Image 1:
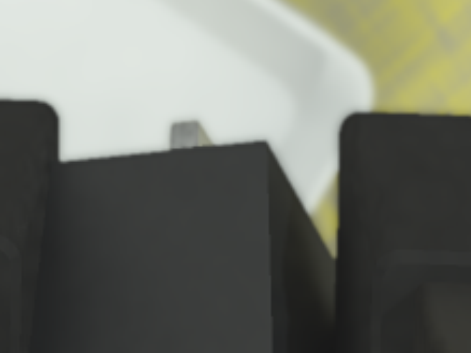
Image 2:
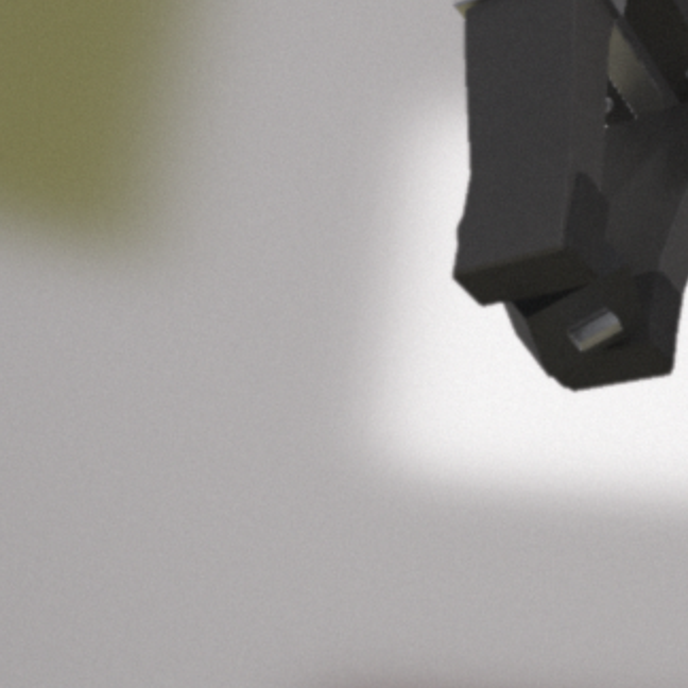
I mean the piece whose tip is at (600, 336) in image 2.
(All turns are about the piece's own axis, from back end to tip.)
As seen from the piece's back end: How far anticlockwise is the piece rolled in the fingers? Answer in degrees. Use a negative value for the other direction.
17
